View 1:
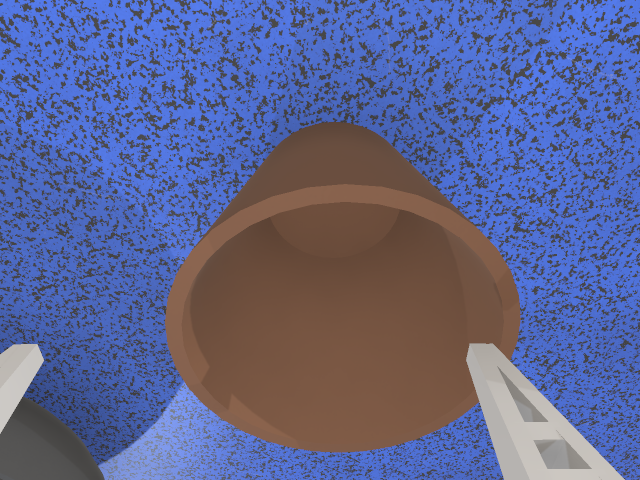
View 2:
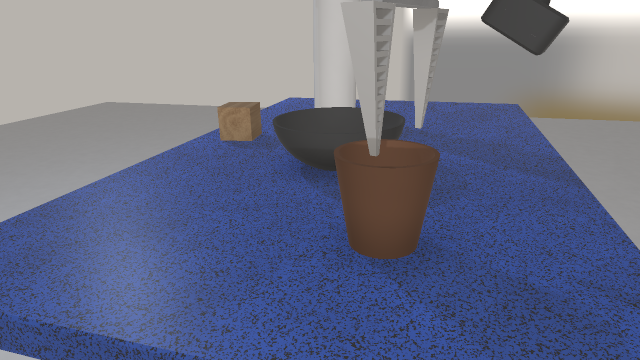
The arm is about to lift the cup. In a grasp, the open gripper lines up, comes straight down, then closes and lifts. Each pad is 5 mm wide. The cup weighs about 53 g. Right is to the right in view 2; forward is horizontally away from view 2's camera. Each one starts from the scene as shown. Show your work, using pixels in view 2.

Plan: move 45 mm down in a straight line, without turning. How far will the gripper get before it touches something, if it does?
Path of the gripper's tip: (399, 139) to (396, 194)
Height above the table: 79 mm to 34 mm
After 19 mm, a finger hits the cup at (375, 166).
Answer: About 19 mm

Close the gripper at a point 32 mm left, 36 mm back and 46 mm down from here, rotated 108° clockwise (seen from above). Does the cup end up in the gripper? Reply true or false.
Open fingertips: (320, 199) and (410, 236)
Their height above the table: 33 mm
Way in: clear.
The fingers overlap it by 41 mm from their tips.
They meet a corner or a slope.
That's too steep for friction to hold.
Answer: false

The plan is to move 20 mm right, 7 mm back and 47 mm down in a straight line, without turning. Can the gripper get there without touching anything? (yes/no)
Path of the gripper's tip: (399, 139) to (423, 199)
Height above the table: 79 mm to 32 mm
After 18 mm, a finger hits the cup at (385, 166).
Answer: no
